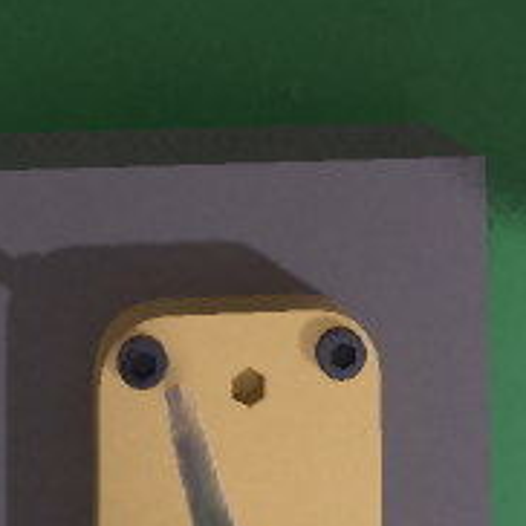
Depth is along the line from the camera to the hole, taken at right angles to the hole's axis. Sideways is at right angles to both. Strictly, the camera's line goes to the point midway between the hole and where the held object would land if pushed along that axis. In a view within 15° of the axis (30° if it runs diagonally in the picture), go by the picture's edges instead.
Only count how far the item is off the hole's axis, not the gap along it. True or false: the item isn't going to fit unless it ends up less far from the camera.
False
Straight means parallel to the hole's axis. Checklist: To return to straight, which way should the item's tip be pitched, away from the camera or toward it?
The tip should be pitched 5° toward the camera.
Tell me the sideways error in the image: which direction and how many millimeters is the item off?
Left, 8.8 mm
